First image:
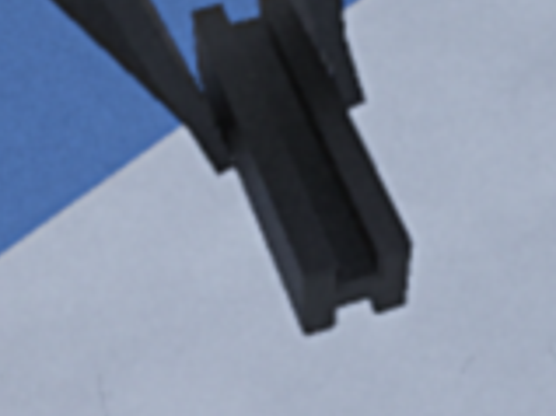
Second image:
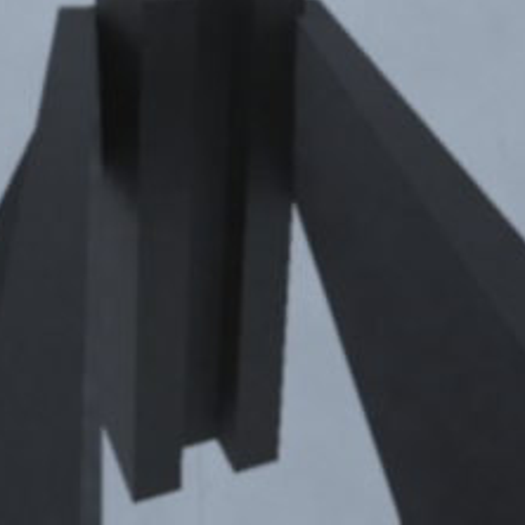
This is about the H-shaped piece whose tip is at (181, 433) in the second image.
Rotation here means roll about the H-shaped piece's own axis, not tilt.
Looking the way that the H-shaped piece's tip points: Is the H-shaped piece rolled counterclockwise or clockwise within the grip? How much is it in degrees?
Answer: 15° counterclockwise

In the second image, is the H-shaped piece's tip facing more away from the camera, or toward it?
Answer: Away

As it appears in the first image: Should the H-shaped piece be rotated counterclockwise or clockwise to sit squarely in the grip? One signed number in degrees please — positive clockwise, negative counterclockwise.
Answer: -15
